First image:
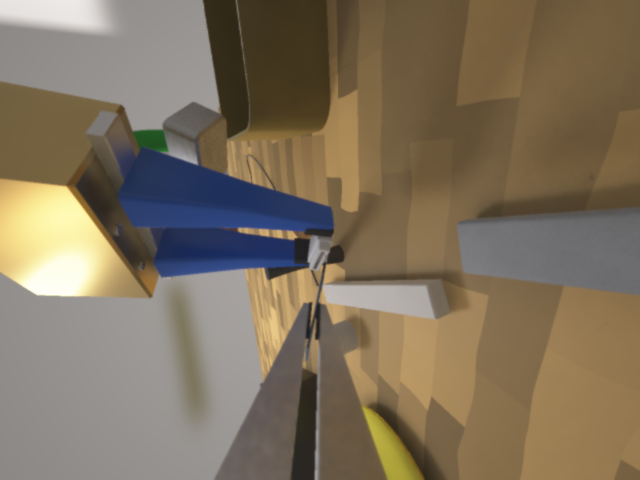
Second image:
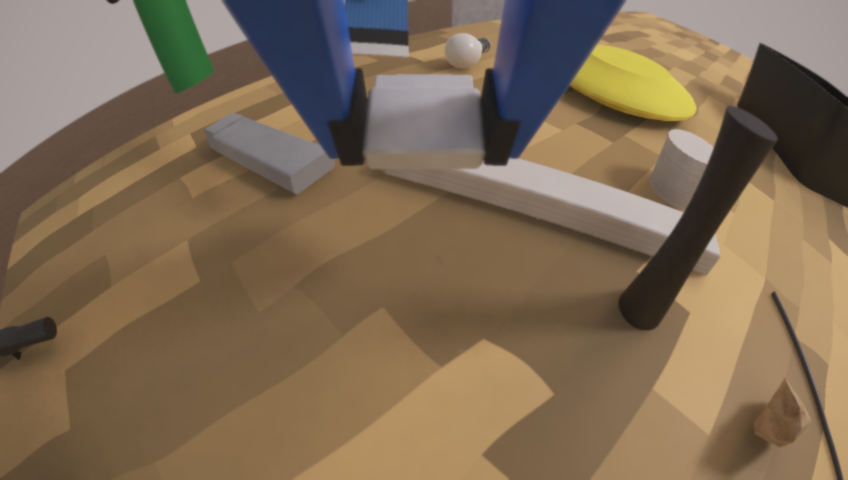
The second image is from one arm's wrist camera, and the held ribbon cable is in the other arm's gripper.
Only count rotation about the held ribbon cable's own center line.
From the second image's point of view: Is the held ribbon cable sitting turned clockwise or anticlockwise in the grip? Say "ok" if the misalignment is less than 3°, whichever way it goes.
ok
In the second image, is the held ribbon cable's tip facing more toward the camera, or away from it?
toward
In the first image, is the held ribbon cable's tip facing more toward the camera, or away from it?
away
